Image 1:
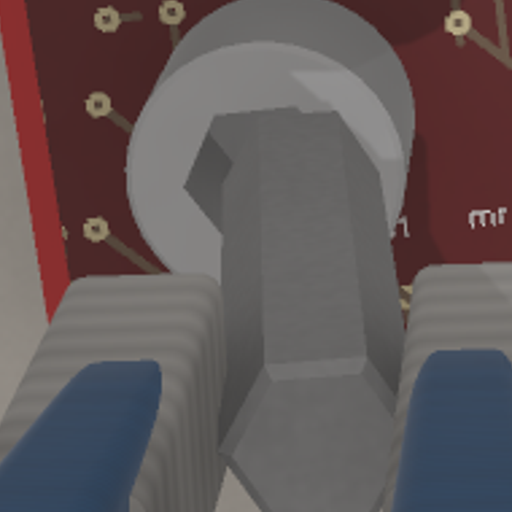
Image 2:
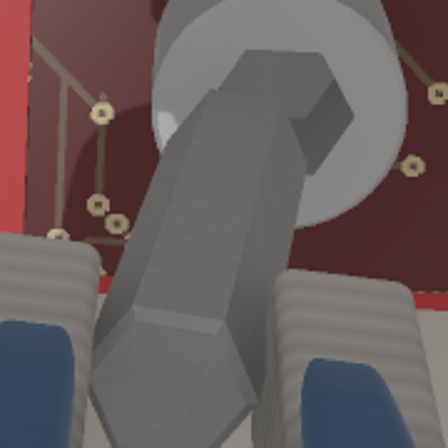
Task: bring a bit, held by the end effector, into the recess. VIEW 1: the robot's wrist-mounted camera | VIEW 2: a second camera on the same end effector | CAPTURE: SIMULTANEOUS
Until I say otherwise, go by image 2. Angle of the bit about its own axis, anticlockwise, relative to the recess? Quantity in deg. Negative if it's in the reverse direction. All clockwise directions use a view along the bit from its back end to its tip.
-5
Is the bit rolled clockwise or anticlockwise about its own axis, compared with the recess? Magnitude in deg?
5 degrees clockwise
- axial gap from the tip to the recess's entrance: 3.9 mm
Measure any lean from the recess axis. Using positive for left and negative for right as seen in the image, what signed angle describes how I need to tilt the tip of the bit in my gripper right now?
6°
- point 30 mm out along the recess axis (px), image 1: x=198, y=378
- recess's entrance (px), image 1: x=265, y=178
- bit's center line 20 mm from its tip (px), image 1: x=310, y=304
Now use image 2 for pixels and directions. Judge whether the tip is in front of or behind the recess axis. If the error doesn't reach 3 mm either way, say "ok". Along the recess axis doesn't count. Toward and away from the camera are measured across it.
ok
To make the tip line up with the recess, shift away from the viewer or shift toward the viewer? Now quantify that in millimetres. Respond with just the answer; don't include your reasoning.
0.9 mm toward
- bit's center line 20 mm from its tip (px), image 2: x=204, y=264
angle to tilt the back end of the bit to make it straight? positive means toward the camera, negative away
-2°
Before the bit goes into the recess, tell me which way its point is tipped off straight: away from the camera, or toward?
Away
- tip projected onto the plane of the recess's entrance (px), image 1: x=307, y=153
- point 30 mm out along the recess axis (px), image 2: x=299, y=303
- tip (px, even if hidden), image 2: x=238, y=149
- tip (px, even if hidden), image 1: x=301, y=174
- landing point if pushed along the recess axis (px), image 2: x=237, y=128
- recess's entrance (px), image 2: x=279, y=113
